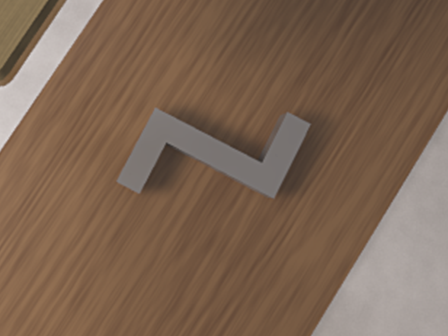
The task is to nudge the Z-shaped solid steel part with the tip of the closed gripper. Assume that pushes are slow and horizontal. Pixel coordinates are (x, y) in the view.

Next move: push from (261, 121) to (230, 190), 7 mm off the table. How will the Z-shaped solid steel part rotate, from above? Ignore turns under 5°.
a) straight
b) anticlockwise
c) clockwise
c
